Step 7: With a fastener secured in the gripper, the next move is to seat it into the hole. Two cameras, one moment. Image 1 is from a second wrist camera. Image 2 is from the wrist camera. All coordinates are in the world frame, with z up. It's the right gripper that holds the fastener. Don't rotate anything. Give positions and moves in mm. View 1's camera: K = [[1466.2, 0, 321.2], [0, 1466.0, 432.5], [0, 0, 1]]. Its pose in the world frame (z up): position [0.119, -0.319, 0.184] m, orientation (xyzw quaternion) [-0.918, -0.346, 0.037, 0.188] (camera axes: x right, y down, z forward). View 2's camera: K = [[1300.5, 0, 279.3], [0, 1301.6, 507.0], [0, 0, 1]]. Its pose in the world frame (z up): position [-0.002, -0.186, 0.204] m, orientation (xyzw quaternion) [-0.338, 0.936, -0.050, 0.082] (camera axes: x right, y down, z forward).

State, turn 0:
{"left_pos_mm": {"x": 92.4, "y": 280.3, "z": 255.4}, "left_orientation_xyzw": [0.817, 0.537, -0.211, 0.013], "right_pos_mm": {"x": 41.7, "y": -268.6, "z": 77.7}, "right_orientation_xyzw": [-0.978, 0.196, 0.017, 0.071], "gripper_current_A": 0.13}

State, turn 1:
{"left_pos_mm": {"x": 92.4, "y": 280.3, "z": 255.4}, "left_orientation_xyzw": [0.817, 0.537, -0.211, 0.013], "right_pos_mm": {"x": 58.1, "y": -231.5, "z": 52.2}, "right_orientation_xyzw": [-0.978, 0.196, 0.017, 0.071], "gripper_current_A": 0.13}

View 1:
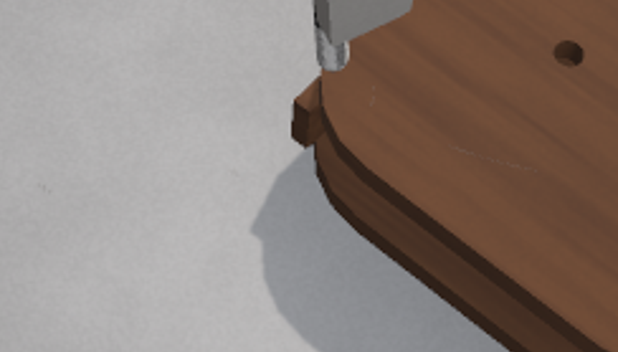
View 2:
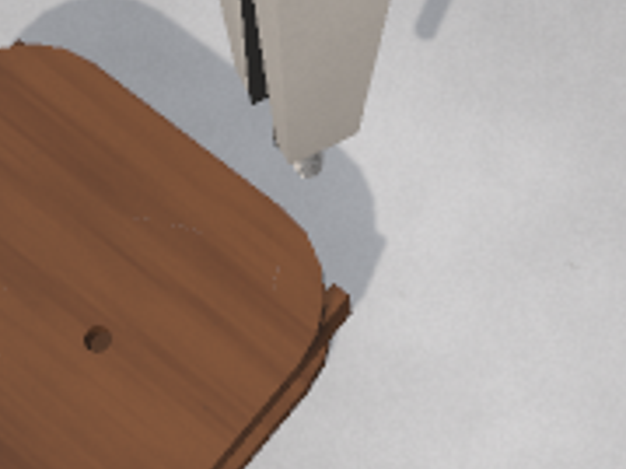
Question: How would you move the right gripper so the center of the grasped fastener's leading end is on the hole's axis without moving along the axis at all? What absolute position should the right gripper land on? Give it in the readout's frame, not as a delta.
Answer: {"x": 73.0, "y": -196.2, "z": 52.2}
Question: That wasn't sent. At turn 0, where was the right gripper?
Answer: {"x": 41.7, "y": -268.6, "z": 77.7}
